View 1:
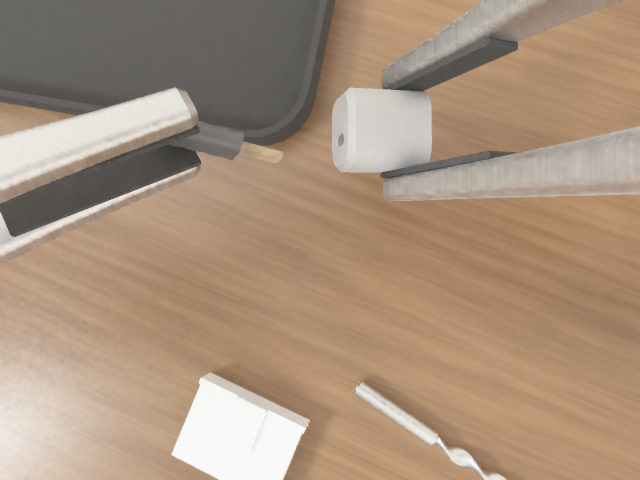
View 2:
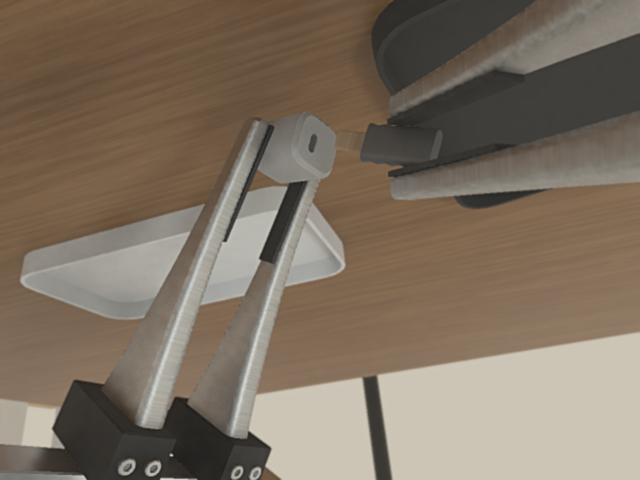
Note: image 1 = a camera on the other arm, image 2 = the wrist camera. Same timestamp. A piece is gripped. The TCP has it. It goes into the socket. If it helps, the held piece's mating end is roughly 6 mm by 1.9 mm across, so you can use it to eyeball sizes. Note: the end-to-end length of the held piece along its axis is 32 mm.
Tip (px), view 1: (279, 157)
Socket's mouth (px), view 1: (340, 140)
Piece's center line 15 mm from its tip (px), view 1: (218, 142)
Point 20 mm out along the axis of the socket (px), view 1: (263, 138)
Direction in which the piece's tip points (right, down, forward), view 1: [0.91, 0.19, 0.36]
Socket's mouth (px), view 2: (313, 142)
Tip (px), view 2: (337, 139)
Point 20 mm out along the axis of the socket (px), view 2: (359, 133)
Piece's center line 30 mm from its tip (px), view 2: (429, 149)
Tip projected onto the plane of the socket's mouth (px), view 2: (298, 147)
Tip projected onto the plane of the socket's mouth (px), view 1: (345, 159)

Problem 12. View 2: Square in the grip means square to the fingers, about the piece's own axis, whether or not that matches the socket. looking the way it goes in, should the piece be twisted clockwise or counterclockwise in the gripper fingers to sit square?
counterclockwise

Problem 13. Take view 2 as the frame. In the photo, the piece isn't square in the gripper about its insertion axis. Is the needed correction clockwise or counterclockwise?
Counterclockwise

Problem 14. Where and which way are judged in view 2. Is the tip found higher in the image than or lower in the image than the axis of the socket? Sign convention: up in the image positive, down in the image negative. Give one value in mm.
-0.6

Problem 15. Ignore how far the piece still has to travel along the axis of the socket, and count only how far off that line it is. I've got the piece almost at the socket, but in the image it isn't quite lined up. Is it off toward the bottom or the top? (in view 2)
bottom

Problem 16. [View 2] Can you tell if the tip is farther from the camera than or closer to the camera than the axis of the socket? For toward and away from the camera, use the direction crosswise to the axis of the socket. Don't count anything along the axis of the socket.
Closer

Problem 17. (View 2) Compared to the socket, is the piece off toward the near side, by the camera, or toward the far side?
Toward the near side, 7.2 mm.

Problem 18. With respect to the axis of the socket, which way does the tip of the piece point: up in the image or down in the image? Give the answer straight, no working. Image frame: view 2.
Up

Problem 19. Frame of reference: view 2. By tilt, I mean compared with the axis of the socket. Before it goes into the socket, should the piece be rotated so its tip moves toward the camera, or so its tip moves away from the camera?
It should be rotated so its tip moves away from the camera.

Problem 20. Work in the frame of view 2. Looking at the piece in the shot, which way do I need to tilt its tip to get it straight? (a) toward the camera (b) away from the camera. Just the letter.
b

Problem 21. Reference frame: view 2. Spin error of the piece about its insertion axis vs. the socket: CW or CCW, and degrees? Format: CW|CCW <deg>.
CCW 7

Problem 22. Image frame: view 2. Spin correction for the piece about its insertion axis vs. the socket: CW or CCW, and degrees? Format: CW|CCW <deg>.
CW 7

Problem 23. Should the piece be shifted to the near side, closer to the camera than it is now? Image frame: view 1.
No
